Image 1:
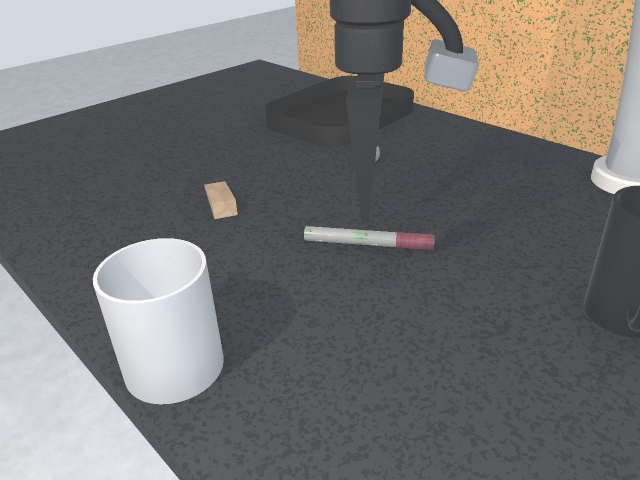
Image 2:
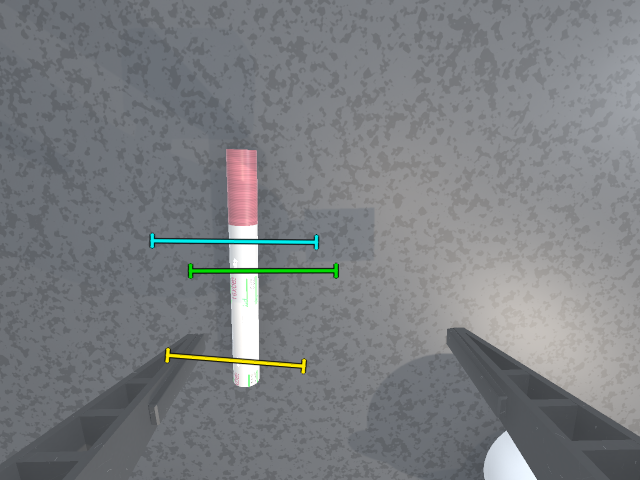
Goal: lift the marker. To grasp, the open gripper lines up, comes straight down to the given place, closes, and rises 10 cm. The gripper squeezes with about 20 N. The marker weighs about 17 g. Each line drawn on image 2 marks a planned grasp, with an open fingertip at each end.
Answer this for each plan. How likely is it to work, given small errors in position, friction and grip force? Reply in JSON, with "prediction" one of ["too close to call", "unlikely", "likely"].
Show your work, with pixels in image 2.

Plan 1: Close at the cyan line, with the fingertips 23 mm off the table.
Open fingertips: (152, 240) and (316, 242)
Way in: clear.
Between the pads: nothing. They close 7 mm short of it.
Answer: {"prediction": "unlikely"}
